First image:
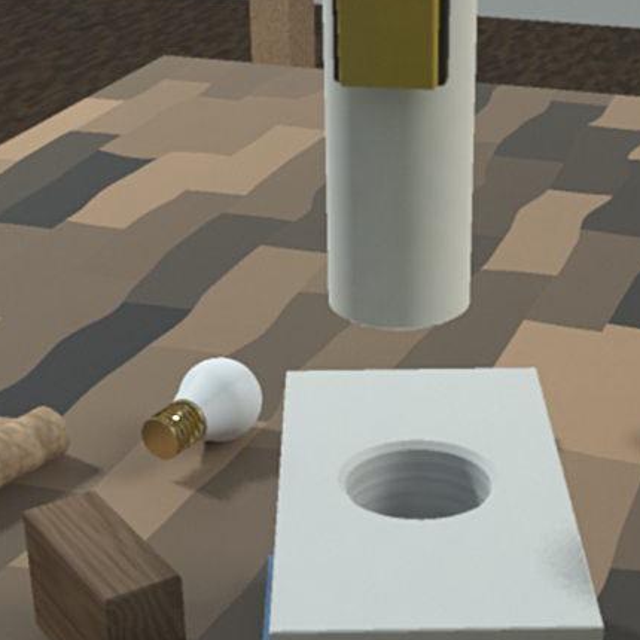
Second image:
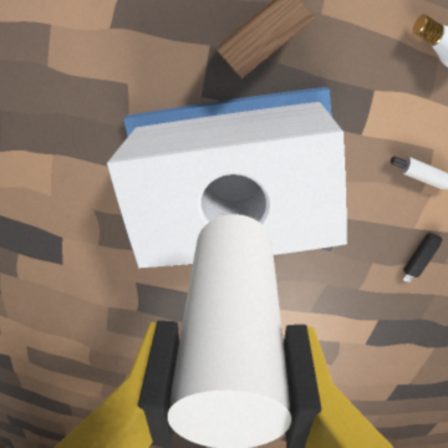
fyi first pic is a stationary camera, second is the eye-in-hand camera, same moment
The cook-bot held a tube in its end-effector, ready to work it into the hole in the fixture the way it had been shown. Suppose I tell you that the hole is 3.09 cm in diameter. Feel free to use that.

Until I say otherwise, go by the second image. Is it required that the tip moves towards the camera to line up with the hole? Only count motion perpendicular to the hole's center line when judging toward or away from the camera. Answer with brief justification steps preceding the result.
The second image: tip at [234, 245], hole at [233, 205]
The first image: tip at [399, 304], hole at [418, 478]
Let g be the gap along the axis, d the offset away from the second image's camera, and s the offset to the right in the second image
s ≈ 0.7 mm
In the second image it looks 14.9 mm out along the axis: 0.48 g + 0.88 d = 14.9
In the first image it looks 34.6 mm out along the axis: 0.87 g - 0.06 d + 0.49 s = 34.6
Solving: g = 39.1 mm, d = -4.4 mm
So: No

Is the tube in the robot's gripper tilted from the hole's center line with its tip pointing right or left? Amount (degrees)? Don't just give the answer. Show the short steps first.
Tip at [234, 245]
50 mm back along its center line: [231, 346]
If it were straight, that would be at [231, 346]
The difference has a component of 0.0 px right
At about 3.7 px/mm, that's 0.0 / 3.7 = 0.0 mm
Its back end leans asin(0.0 / 50) = 0° that way
So: 0°
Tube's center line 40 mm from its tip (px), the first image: [399, 108]
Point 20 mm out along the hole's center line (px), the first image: [419, 392]
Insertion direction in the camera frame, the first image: [0.00, 0.89, 0.46]
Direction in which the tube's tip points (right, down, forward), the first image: [0.00, 0.89, 0.46]
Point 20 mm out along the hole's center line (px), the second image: [232, 228]
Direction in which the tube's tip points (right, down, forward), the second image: [0.00, -0.35, 0.94]
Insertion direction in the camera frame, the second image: [0.00, -0.35, 0.94]
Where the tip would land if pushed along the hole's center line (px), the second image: [235, 197]
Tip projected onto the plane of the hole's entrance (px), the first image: [398, 474]
